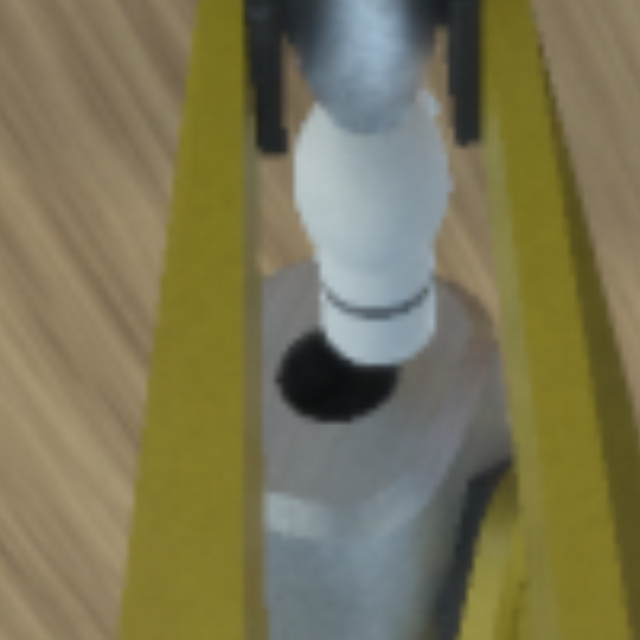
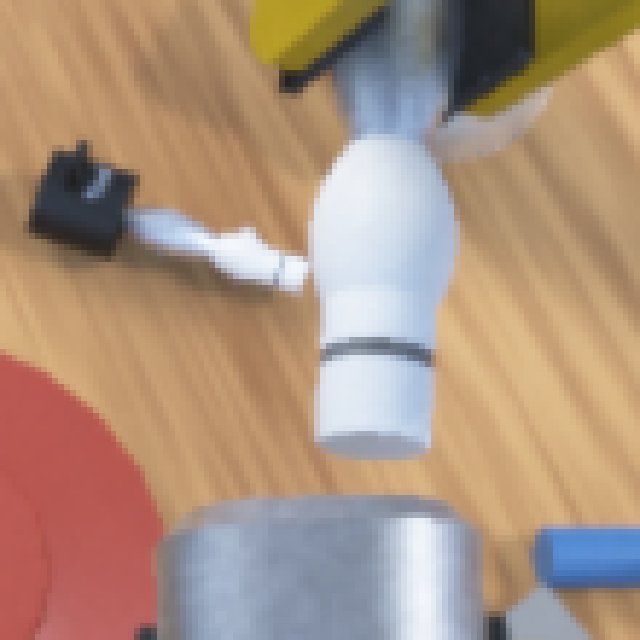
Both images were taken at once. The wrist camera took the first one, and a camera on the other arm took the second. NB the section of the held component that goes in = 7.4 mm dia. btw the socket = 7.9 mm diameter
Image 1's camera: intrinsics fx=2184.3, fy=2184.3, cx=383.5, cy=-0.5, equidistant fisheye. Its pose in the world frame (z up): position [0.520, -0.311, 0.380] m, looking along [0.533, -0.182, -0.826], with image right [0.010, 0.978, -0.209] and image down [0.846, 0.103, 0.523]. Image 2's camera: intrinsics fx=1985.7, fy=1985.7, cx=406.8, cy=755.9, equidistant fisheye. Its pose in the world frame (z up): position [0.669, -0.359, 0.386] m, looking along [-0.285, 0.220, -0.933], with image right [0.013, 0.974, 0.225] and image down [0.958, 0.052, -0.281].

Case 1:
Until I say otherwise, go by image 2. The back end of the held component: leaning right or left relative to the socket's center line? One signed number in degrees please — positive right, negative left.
5

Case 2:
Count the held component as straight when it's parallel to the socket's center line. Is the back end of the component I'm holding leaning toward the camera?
No.

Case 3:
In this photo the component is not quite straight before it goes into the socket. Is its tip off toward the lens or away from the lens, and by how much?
Toward the lens, 3°

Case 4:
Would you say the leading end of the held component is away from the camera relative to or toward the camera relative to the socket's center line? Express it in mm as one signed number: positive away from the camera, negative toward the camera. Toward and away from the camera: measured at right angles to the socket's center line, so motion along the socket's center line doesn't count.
1.1

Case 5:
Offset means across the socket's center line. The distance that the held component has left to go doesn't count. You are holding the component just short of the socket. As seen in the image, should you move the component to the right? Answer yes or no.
No
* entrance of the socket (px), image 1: (338, 372)
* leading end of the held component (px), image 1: (379, 323)
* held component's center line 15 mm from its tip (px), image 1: (371, 169)
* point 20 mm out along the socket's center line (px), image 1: (291, 177)
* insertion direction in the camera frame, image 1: [0.13, 0.72, 0.68]
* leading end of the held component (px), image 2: (372, 446)
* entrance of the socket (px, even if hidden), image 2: (323, 527)
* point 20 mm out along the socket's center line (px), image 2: (312, 225)
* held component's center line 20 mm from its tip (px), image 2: (387, 159)
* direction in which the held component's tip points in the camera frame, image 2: [-0.05, 0.99, -0.11]
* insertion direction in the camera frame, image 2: [0.04, 1.00, -0.06]
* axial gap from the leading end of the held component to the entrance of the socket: 5.3 mm
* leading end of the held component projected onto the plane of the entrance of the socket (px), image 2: (376, 528)
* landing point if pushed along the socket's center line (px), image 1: (390, 371)
